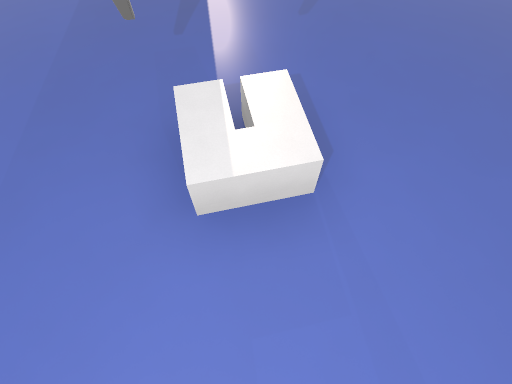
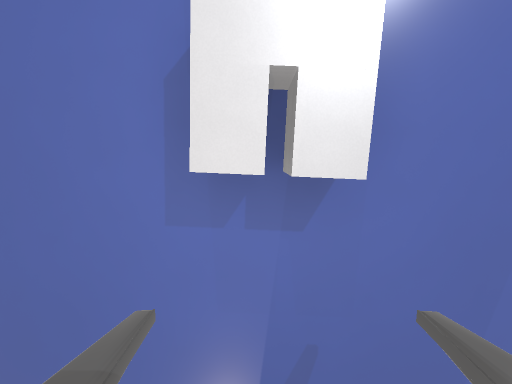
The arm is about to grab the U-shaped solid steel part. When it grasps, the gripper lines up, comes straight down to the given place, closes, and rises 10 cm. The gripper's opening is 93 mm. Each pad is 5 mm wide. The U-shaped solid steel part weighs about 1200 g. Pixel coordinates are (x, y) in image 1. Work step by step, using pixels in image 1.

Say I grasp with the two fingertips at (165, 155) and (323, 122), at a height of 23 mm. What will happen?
Way in: clear.
The fingers overlap it by 10 mm from their tips.
Width at the pads: 69 mm
Once gripped, the pads press on it head-on.
Weight: about 1200 g
Center of mass: (244, 141), 4 mm horizontally from the middle of where it's gripped
The pads can hold that.
Answer: It's held firmly, and lifts cleanly.
